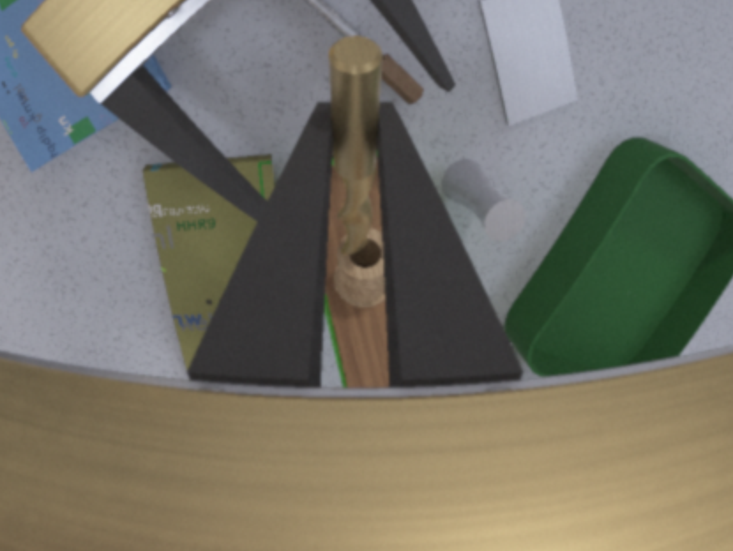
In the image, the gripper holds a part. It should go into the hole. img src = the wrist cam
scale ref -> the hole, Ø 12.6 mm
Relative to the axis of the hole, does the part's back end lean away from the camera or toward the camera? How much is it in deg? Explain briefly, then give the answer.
If it were straight, the part would be seen about 25° from end-on
It's seen about 24° from end-on
Its back end leans 25 - 24 = 1° toward the camera, so its leading end points away from the camera
Answer: toward, 1 degree
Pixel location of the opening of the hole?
[365, 253]
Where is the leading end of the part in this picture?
[354, 245]
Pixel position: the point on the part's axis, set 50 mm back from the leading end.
[354, 175]
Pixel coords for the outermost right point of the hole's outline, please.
[381, 253]
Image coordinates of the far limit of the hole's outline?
[365, 238]
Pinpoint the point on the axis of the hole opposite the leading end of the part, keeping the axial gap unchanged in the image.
[365, 251]
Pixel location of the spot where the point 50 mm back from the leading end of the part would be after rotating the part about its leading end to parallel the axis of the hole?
[354, 174]
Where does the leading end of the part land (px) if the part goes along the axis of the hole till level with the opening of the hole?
[354, 247]
